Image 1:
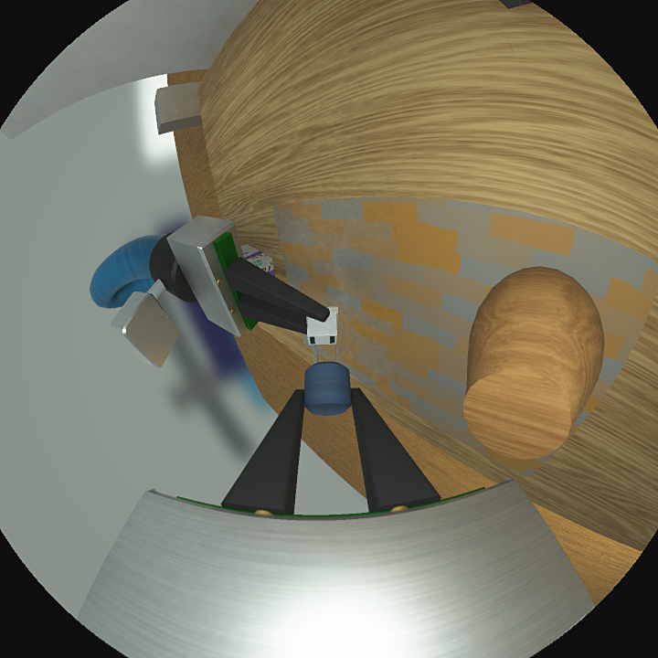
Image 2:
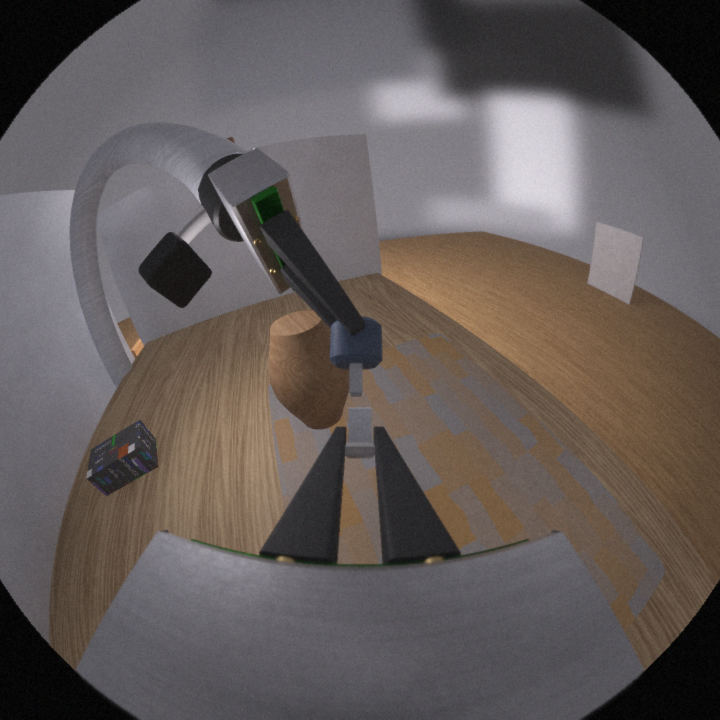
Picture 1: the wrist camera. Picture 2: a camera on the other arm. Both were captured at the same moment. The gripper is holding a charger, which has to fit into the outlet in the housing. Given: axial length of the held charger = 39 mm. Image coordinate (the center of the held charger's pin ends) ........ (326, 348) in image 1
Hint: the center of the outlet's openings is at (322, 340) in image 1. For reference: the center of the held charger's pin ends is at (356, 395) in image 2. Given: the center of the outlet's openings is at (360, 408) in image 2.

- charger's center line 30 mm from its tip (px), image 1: (327, 393)
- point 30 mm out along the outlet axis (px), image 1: (323, 383)
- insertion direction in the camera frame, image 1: [-0.03, -0.80, 0.60]
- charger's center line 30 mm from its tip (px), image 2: (356, 339)
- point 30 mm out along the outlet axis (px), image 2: (360, 351)
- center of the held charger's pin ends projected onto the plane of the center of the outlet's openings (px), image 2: (356, 409)
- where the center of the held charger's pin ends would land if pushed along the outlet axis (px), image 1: (326, 338)
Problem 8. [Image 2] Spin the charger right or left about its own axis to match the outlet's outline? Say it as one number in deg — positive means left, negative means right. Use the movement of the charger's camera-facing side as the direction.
0
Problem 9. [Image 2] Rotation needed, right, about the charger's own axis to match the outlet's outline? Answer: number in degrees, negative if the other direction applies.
0
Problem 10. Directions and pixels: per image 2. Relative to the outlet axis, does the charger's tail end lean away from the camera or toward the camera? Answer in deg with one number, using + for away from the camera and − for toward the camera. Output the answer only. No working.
0
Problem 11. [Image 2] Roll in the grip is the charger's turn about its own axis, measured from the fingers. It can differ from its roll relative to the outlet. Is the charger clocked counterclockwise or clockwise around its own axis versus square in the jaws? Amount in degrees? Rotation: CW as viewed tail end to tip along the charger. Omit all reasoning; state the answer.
0 degrees
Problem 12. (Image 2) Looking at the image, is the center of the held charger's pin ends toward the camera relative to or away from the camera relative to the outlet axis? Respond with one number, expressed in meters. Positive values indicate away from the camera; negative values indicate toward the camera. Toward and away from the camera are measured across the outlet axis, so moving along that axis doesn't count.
0.0024
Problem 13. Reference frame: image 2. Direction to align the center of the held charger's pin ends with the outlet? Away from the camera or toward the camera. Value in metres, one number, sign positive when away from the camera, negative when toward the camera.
-0.0024
